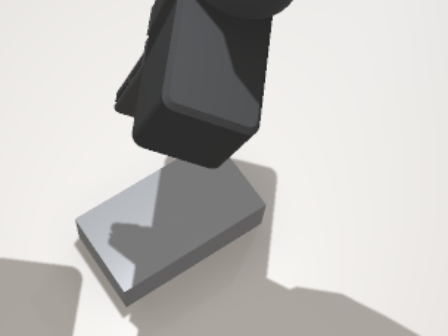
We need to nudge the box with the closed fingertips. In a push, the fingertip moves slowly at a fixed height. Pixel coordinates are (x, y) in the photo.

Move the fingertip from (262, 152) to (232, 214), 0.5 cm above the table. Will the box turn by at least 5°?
Yes
